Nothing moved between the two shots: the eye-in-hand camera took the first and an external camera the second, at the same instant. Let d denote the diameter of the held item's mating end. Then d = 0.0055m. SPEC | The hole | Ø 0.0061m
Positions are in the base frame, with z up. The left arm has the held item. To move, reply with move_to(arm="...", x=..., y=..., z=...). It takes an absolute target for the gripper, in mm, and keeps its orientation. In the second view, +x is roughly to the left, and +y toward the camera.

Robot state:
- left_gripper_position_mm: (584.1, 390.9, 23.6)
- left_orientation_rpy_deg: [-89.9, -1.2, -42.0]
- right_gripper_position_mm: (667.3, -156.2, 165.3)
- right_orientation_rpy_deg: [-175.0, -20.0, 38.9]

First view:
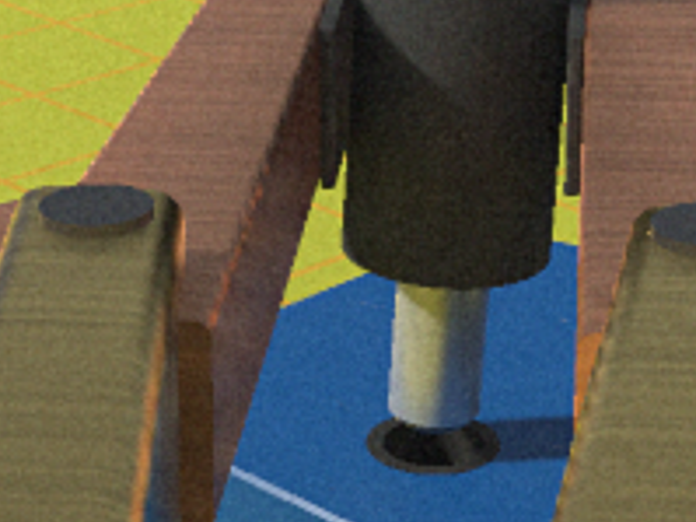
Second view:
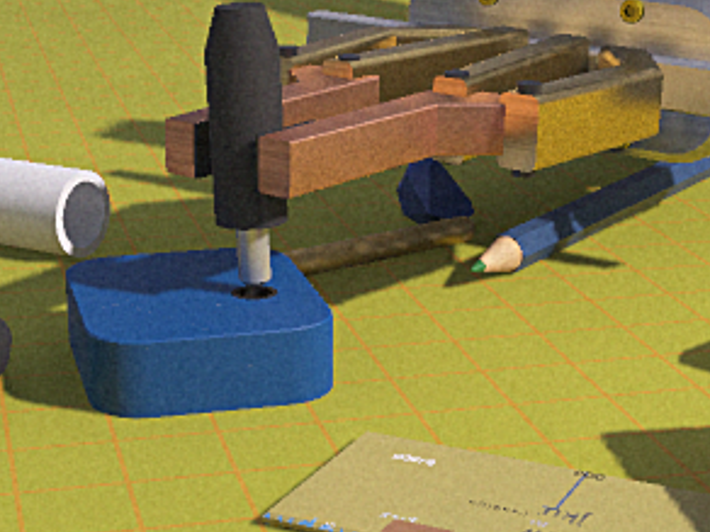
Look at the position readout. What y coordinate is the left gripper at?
390.9 mm
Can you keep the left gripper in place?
move_to(arm="left", x=584.1, y=390.9, z=23.6)
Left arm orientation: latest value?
[-89.9, -1.2, -42.0]
